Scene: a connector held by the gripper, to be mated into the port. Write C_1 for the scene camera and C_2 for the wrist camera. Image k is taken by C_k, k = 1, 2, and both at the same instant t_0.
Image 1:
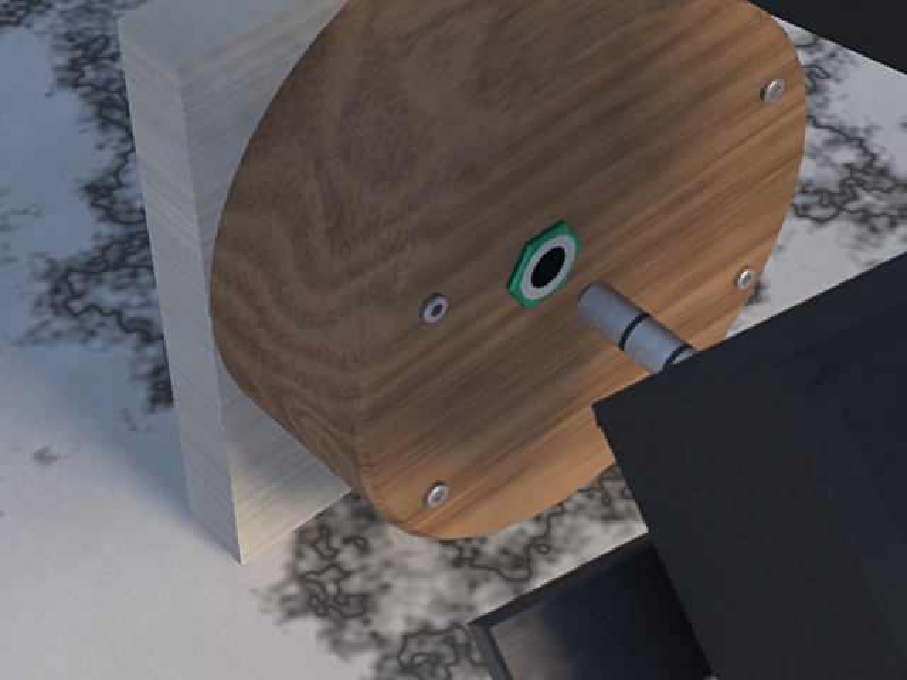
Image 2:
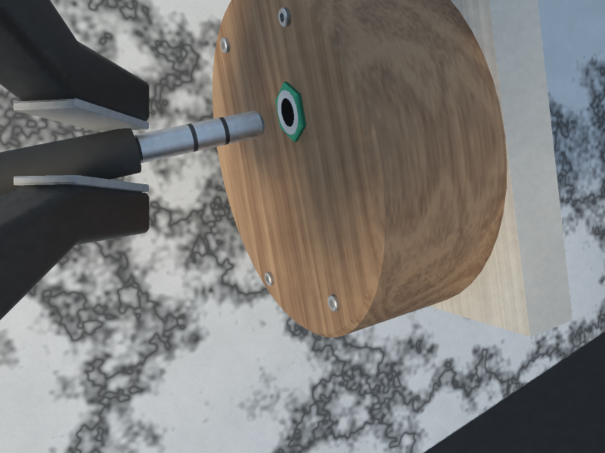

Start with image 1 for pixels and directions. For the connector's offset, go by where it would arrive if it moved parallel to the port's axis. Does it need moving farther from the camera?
No.
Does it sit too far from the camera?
Yes.
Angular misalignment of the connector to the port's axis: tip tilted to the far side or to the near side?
near side
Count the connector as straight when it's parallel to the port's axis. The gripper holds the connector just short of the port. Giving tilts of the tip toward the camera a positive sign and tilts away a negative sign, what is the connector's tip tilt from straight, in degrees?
+3°
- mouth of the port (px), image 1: x=548, y=267
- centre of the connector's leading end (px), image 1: x=587, y=296
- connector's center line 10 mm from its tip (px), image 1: x=640, y=336
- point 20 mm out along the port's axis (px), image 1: x=652, y=344
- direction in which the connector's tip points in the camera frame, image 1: [-0.69, -0.56, 0.46]
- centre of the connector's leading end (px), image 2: x=260, y=123
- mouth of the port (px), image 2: x=287, y=112
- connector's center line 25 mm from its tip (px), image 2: x=156, y=145
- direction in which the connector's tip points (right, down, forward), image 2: [0.90, -0.25, 0.37]
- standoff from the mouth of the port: 6.5 mm
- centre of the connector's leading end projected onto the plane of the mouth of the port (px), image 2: x=285, y=118
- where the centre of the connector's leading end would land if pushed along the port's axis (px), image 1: x=554, y=271
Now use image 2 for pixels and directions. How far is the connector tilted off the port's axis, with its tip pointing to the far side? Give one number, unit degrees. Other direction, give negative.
-3
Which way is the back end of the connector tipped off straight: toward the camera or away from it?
The back end is tipped away from the camera.
